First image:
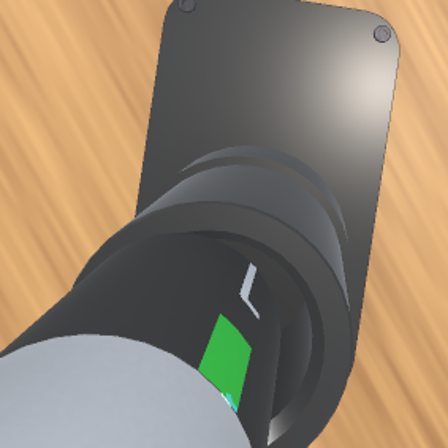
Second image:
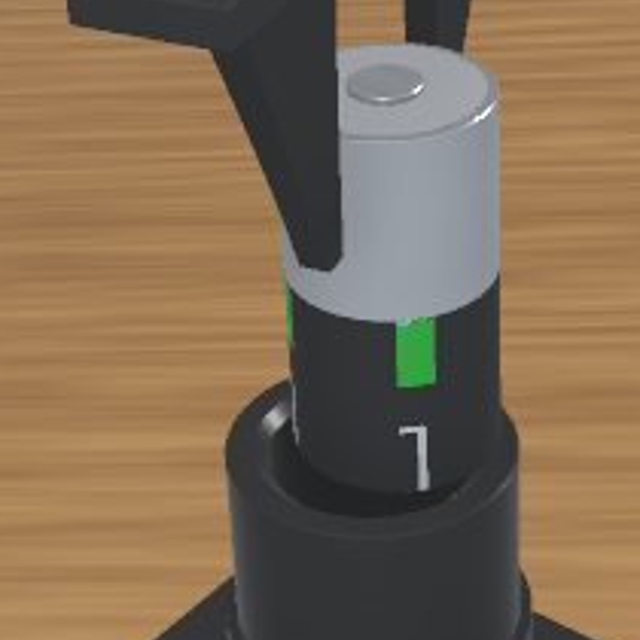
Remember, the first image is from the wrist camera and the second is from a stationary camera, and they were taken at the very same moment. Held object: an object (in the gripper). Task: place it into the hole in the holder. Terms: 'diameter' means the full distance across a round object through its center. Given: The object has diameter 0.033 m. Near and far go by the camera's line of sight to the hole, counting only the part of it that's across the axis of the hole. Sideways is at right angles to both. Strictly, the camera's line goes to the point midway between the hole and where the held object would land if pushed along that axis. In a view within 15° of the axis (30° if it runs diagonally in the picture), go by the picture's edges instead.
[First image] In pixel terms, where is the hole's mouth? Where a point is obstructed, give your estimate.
(207, 347)
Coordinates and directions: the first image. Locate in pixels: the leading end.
(176, 335)
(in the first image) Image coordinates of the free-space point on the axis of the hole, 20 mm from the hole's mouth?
(171, 438)
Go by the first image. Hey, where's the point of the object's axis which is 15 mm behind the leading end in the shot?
(144, 396)
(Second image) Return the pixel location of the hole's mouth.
(371, 442)
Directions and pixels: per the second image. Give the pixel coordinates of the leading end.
(397, 429)
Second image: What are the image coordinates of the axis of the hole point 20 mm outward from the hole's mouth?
(366, 337)
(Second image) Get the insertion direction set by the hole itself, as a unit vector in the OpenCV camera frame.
[0.07, 0.89, 0.45]
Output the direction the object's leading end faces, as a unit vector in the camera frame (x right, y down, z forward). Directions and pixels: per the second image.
[0.07, 0.89, 0.45]
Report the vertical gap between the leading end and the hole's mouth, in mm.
0.2 mm
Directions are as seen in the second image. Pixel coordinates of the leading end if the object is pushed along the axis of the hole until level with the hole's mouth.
(397, 430)
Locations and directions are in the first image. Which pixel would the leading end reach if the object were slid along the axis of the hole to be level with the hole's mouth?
(177, 334)
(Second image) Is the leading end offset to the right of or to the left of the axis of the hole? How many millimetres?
Right, 4.2 mm
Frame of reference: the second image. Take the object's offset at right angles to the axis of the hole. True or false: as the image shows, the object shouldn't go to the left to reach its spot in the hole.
False
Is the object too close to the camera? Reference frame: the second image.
No.
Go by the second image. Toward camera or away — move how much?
3.0 mm toward the camera.
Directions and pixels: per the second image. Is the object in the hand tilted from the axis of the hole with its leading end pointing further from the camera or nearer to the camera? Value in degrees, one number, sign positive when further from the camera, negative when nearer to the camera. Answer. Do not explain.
0
